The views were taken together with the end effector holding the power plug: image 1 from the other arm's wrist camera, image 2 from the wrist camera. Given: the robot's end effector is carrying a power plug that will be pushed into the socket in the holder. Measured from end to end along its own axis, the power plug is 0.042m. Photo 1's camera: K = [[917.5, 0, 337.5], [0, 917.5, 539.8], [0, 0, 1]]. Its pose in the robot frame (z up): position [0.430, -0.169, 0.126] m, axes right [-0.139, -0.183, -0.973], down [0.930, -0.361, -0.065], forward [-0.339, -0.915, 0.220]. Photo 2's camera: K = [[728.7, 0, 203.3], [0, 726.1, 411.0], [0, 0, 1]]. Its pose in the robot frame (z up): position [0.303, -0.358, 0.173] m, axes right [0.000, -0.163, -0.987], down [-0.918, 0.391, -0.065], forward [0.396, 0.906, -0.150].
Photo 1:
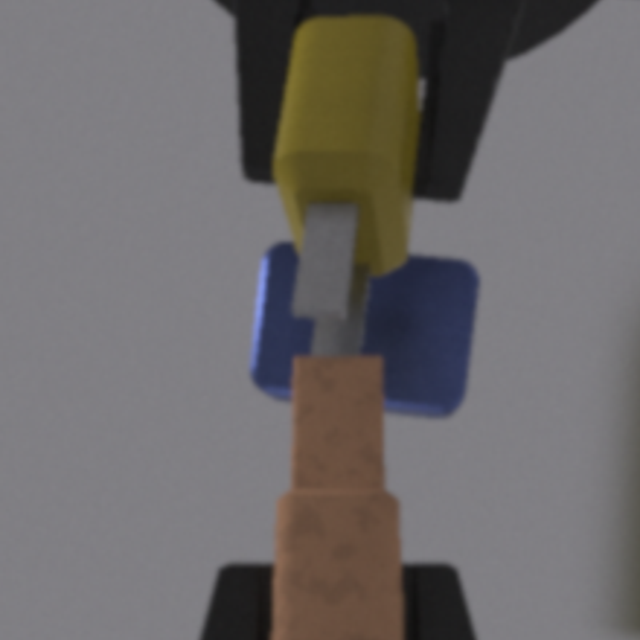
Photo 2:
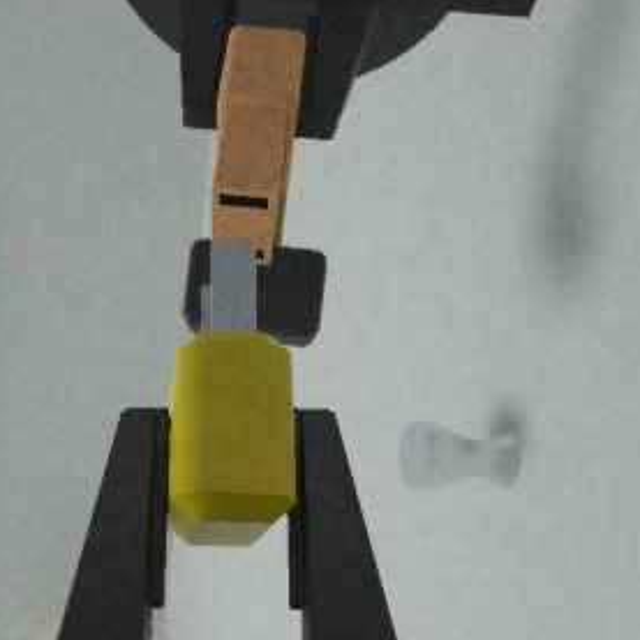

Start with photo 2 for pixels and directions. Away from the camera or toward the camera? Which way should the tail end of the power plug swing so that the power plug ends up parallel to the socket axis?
toward
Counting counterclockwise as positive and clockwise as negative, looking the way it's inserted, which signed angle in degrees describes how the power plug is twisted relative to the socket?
-7.8°
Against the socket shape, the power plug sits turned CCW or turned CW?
CW
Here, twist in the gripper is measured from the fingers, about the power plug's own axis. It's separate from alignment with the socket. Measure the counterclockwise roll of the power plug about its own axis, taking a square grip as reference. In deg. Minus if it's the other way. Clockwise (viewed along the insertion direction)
-8.0
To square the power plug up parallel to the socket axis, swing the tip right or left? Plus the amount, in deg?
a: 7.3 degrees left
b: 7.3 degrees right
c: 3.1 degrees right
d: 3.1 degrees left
b
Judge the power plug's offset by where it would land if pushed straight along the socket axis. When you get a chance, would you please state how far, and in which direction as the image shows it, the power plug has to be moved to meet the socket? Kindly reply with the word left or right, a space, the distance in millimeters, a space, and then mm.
right 1 mm
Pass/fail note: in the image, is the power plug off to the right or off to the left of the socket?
Off to the left
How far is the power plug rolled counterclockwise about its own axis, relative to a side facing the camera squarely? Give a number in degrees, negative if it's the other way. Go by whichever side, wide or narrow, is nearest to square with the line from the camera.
-7.9
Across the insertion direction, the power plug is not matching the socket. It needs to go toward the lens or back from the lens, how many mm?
Back from the lens, 1 mm.
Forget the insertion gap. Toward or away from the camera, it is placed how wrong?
Too much toward the camera
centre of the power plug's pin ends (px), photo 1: (326, 343)
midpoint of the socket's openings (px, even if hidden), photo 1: (337, 396)
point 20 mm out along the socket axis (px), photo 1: (337, 261)
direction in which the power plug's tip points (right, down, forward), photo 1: [-0.12, 0.95, -0.28]
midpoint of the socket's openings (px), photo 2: (242, 228)
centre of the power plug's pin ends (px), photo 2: (227, 265)
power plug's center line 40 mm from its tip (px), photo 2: (225, 521)
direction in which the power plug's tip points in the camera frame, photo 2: [0.02, -0.94, 0.34]
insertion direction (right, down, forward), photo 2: [0.14, -0.90, 0.41]
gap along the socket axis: 8 mm
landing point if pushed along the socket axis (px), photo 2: (234, 223)
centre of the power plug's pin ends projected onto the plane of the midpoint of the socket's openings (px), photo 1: (326, 400)
